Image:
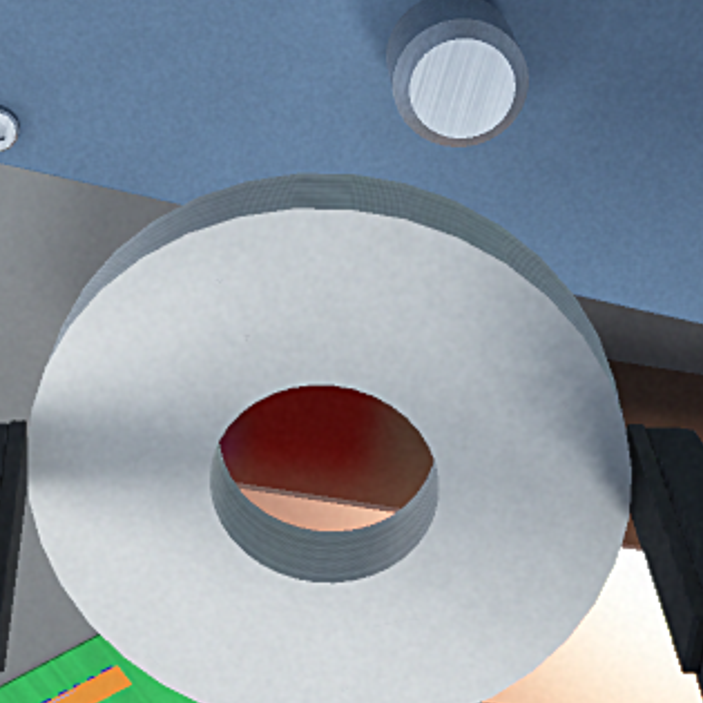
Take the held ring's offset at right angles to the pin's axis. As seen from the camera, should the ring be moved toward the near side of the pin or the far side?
near

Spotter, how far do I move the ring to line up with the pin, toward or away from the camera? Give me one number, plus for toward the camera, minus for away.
+5.4 mm

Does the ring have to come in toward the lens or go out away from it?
in

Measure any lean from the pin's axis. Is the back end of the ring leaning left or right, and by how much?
Left, 4°

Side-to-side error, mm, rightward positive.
-21.1 mm

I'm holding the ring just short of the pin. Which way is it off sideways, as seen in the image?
Left.

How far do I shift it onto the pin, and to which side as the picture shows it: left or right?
21.1 mm to the right
